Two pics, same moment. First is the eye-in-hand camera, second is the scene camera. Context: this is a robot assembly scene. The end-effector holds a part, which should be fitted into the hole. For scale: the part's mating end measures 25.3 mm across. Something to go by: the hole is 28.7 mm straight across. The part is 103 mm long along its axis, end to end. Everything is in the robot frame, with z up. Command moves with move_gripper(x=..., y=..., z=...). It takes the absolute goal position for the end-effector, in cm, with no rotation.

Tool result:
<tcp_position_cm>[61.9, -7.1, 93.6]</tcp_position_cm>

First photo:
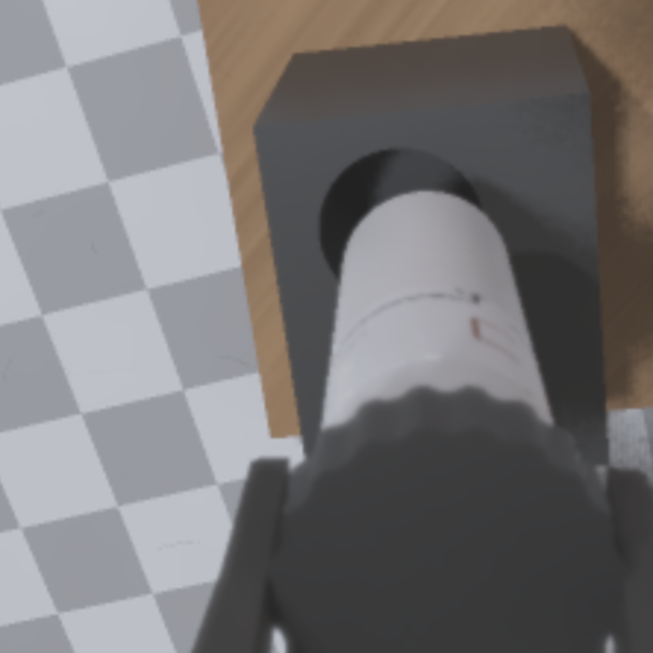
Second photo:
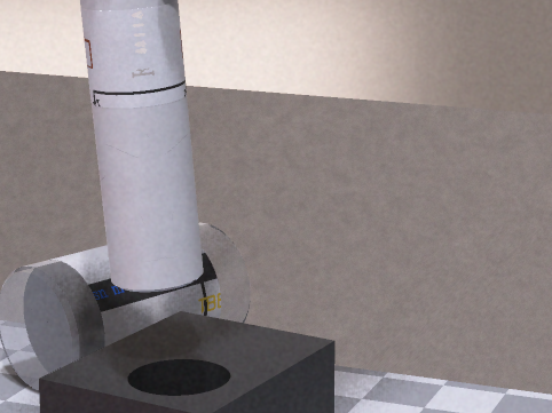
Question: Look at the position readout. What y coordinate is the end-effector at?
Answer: -7.1
